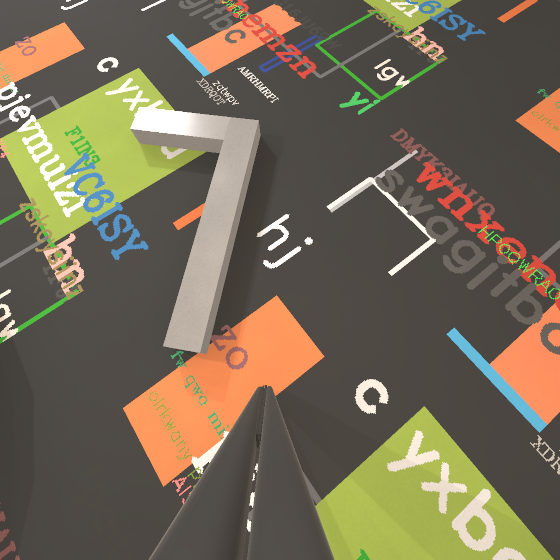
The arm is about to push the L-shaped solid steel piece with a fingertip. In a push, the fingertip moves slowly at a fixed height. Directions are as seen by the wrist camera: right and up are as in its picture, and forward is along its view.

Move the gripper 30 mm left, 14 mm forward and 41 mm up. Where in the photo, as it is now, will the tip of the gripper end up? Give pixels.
[199, 286]

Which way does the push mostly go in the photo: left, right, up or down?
up

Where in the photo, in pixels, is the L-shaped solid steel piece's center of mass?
[208, 193]

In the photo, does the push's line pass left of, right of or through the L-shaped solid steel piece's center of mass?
Left of it

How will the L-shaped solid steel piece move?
It slides, and turns clockwise by about 10° (seen from above).

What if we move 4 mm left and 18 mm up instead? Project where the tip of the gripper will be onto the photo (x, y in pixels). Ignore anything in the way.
[255, 344]

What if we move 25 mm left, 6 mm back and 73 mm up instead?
[199, 205]

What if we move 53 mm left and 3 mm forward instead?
[137, 387]
